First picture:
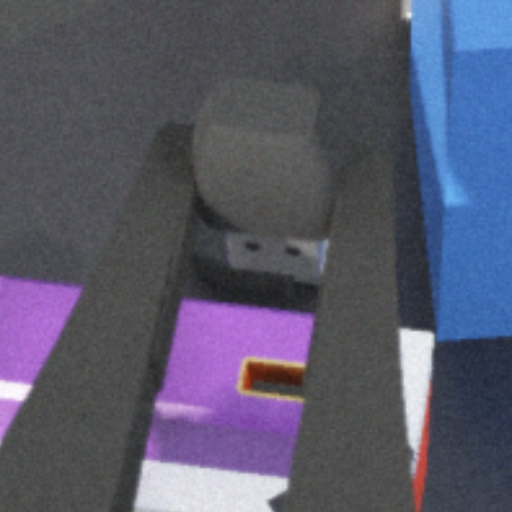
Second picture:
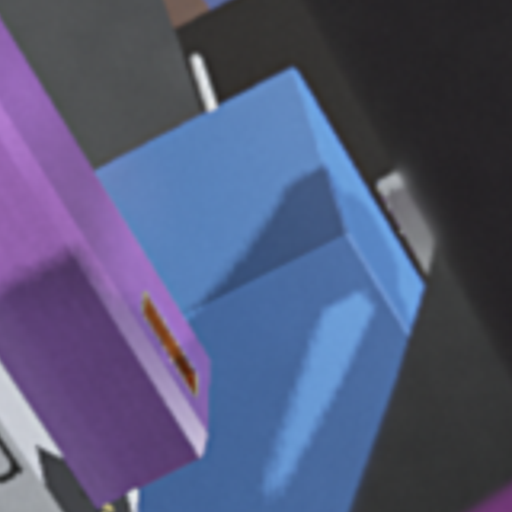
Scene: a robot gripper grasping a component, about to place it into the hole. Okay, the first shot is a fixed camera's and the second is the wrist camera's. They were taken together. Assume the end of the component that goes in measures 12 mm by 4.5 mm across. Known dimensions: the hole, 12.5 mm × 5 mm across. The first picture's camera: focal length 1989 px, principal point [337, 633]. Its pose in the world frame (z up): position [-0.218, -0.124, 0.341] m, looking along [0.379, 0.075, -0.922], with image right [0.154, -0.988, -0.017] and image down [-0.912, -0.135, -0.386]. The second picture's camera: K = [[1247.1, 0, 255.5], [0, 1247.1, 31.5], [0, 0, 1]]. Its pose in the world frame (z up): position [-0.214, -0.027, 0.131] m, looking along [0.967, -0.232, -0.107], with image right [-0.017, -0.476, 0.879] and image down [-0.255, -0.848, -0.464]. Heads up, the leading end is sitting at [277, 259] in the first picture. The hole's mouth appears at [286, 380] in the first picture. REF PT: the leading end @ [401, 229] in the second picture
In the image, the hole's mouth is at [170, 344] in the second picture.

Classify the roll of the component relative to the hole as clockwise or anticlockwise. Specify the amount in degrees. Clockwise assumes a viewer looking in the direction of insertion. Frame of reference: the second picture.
0°
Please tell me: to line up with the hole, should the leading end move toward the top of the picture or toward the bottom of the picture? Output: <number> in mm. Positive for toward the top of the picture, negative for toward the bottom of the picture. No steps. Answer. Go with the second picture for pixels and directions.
0
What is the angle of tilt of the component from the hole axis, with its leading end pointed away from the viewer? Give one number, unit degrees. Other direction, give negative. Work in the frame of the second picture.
0
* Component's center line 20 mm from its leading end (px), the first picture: [269, 167]
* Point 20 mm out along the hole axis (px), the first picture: [280, 307]
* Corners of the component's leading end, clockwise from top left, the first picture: [235, 239], [325, 250], [319, 279], [229, 268]
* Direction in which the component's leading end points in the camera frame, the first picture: [0.02, 0.39, 0.92]
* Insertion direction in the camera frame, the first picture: [0.02, 0.39, 0.92]
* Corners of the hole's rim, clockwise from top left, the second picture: [146, 294], [195, 373], [194, 394], [143, 313]
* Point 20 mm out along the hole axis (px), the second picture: [313, 272]
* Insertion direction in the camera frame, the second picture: [-0.88, 0.46, 0.11]
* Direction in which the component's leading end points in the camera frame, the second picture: [-0.88, 0.47, 0.11]
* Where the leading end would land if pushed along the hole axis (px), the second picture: [170, 345]
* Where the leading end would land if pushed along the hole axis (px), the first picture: [287, 381]
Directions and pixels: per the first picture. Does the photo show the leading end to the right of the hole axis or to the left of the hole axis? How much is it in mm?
0 mm
